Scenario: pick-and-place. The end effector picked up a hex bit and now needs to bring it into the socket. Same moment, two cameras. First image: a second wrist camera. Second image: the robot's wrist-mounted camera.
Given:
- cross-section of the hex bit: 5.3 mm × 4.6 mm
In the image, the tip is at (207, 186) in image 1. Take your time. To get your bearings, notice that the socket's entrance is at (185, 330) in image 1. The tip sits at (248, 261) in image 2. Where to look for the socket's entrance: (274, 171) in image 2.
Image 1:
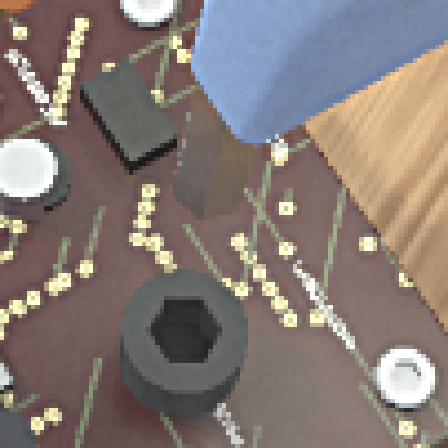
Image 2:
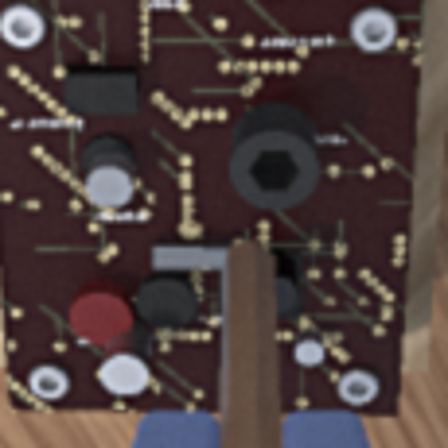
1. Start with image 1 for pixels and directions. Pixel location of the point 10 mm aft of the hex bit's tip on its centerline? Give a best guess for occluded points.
(222, 132)
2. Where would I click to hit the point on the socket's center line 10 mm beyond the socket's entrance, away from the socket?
(192, 289)
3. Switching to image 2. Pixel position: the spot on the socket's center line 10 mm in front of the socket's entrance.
(273, 214)
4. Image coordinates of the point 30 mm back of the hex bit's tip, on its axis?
(250, 434)
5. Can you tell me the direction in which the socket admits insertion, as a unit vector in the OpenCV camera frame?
[0.03, -0.54, 0.84]
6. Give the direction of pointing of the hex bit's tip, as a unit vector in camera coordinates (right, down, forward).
[0.00, -0.52, 0.86]
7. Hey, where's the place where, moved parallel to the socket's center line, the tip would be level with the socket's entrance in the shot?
(252, 155)
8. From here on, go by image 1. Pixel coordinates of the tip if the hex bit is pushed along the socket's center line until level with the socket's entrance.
(188, 292)
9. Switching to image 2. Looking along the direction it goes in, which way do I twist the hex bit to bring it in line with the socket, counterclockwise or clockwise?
Twist it 17° clockwise.
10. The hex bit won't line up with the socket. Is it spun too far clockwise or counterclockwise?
It's spun 17° too far counterclockwise.
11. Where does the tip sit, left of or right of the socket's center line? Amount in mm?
Left, 2.5 mm
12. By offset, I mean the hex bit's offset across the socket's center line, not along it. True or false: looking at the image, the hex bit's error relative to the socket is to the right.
False
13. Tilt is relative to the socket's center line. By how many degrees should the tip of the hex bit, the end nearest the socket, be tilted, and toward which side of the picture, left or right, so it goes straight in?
2° to the right
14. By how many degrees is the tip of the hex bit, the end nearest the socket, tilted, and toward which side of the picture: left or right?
2° to the left
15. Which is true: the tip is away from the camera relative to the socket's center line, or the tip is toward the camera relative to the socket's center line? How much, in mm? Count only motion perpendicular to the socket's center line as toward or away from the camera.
Toward, 1.8 mm
